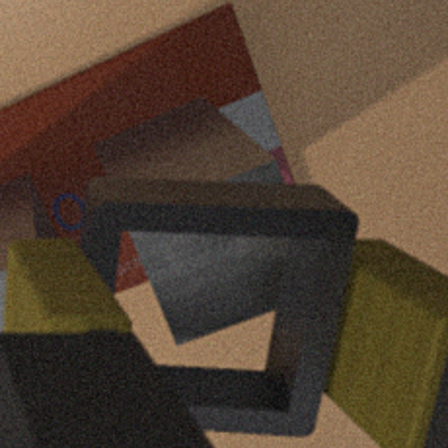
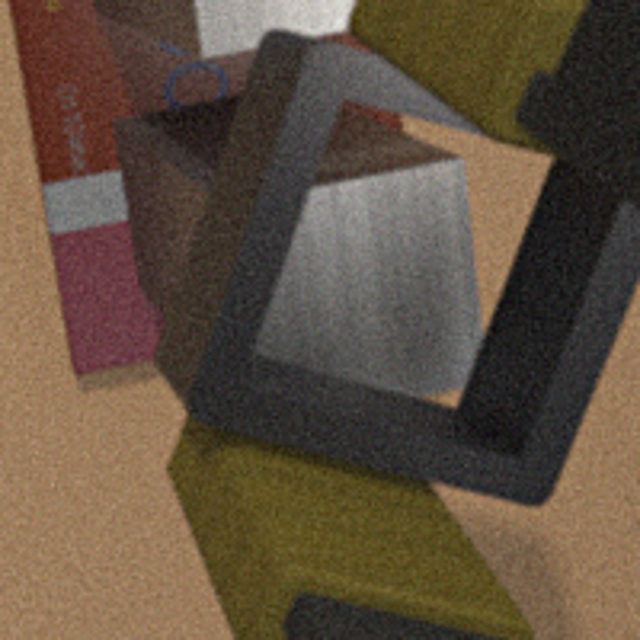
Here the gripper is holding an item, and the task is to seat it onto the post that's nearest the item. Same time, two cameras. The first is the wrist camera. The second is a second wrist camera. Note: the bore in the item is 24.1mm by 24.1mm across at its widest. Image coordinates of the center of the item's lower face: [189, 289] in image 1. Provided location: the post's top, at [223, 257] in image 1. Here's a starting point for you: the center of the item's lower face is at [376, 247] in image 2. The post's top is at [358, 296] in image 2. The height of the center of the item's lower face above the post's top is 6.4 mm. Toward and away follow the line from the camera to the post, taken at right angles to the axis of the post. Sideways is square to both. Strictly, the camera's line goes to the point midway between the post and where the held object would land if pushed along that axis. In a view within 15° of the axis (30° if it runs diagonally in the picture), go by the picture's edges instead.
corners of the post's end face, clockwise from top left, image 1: [124, 221], [276, 159], [323, 293], [176, 346]
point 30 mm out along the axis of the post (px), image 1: [280, 341]
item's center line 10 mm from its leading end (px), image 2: [421, 276]
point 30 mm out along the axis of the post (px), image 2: [503, 404]
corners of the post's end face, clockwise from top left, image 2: [224, 205], [464, 157], [488, 383], [257, 429]
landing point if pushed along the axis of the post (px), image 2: [350, 231]
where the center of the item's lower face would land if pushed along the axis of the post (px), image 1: [181, 273]
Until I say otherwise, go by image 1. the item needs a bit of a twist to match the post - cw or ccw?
ccw
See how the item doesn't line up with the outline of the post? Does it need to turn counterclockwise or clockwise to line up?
counterclockwise
